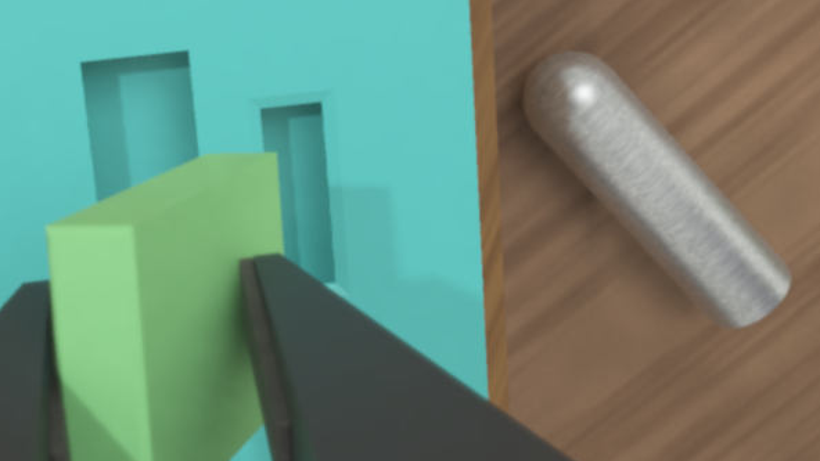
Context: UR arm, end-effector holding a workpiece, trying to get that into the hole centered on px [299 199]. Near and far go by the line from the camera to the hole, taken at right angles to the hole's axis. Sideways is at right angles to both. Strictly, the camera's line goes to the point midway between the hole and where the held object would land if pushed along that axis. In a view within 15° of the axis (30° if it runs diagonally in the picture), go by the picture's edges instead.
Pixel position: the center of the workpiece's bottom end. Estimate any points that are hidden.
(252, 270)
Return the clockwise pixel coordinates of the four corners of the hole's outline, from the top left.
(260, 109), (323, 102), (337, 285), (276, 292)
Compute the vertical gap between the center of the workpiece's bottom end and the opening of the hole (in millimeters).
46 mm
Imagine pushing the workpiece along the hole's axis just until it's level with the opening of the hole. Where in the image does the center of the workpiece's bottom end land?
(219, 168)
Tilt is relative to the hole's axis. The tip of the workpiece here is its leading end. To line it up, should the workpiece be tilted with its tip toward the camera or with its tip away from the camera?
Tilt it 15° with its tip toward the camera.
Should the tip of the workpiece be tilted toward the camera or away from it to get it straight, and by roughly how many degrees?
Toward the camera, 15°
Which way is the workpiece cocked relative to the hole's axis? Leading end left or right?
Right
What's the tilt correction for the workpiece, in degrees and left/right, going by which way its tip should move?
22° left
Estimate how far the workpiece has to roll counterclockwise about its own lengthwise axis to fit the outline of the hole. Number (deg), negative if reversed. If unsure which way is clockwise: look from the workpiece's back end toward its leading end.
0
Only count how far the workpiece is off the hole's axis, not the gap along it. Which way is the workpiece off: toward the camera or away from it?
Toward the camera, 10 mm.
